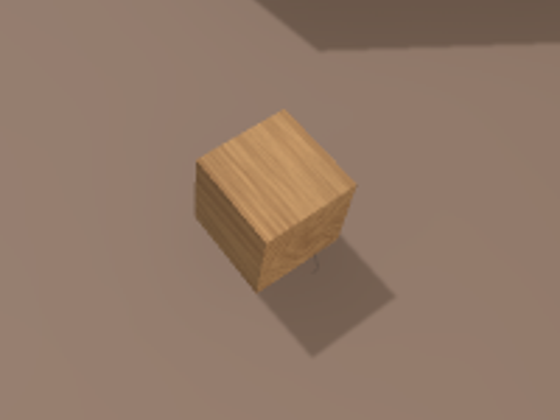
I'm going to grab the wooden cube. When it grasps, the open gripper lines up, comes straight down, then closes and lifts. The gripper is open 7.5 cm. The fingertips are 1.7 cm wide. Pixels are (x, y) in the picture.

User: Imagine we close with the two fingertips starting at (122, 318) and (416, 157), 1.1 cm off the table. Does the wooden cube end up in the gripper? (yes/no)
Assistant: yes
